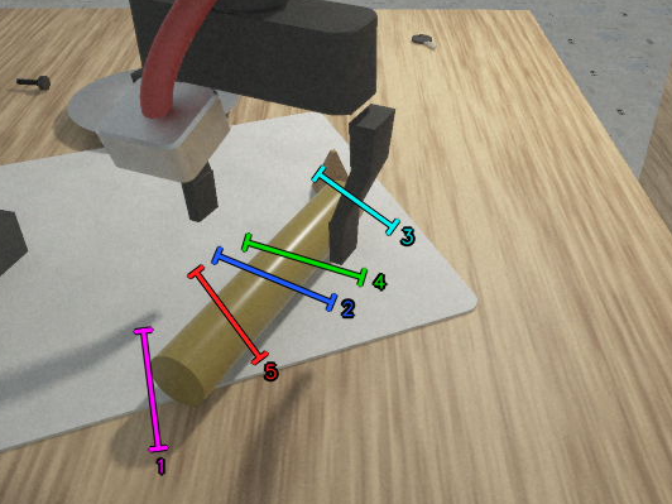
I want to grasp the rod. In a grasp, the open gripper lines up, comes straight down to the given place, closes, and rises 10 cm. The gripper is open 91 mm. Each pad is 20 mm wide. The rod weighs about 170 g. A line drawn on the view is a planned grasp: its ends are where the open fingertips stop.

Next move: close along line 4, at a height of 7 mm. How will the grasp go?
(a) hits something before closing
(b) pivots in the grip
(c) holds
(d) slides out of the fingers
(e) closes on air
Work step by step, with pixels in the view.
Open fingertips: [246, 242] and [362, 277]
Way in: clear.
The fingers overlap it by 29 mm from their tips.
Width at the pads: 35 mm
Once gripped, the pads press on it head-on.
Weight: about 170 g
Center of mass: [272, 277], 37 mm horizontally from the middle of where it's gripped
The pads can hold that.
Answer: c
